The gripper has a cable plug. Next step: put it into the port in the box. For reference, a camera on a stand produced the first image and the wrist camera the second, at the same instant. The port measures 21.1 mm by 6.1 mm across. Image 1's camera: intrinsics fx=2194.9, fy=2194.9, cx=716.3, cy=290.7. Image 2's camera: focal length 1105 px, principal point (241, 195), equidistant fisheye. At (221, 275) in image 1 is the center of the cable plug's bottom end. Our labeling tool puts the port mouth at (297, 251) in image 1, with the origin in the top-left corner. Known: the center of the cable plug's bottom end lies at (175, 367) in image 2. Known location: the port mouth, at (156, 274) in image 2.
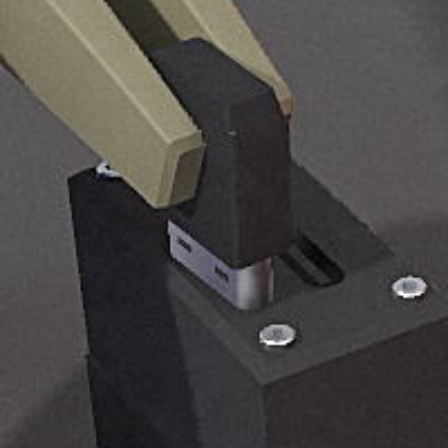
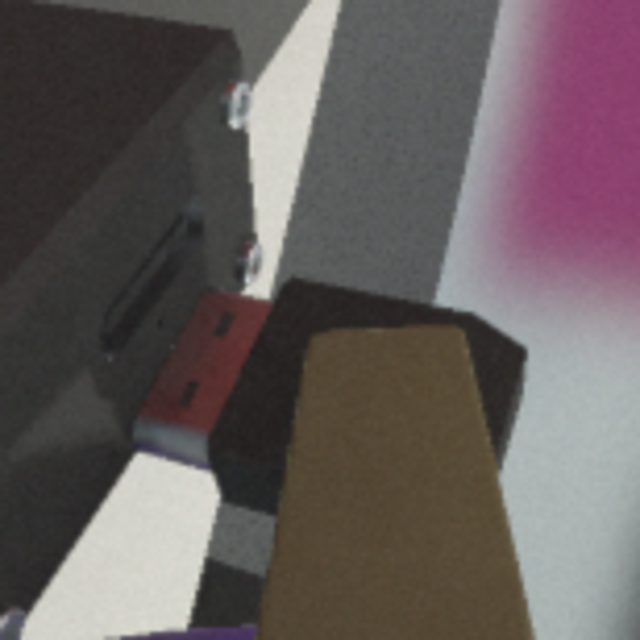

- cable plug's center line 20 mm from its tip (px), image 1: (216, 159)
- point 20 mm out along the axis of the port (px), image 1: (291, 136)
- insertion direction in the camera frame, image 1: [-0.06, 0.82, 0.57]
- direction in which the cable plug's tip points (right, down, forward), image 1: [-0.10, 0.81, 0.58]
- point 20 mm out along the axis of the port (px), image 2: (353, 324)
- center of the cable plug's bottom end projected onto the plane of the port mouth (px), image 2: (171, 365)
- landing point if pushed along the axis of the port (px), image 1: (221, 278)
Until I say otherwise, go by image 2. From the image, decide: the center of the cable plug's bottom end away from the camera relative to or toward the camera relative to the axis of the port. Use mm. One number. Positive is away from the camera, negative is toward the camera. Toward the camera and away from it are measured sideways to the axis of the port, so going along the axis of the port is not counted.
10
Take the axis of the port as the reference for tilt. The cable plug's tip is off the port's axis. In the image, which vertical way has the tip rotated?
Down
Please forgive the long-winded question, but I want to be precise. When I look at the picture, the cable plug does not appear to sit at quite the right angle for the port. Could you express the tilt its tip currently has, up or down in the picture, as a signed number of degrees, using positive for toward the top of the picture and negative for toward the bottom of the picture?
-2°
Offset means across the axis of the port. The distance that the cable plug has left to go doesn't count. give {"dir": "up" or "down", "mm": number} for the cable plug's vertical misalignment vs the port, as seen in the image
{"dir": "down", "mm": 8}
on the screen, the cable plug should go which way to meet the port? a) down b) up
b
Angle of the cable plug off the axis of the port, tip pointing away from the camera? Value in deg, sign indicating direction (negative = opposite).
0
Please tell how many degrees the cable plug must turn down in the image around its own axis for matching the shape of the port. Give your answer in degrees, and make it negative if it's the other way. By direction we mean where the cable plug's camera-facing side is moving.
-7
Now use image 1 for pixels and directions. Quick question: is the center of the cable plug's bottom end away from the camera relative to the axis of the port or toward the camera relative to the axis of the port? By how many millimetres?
6 mm toward
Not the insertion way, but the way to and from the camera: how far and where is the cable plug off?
6 mm too close to the camera
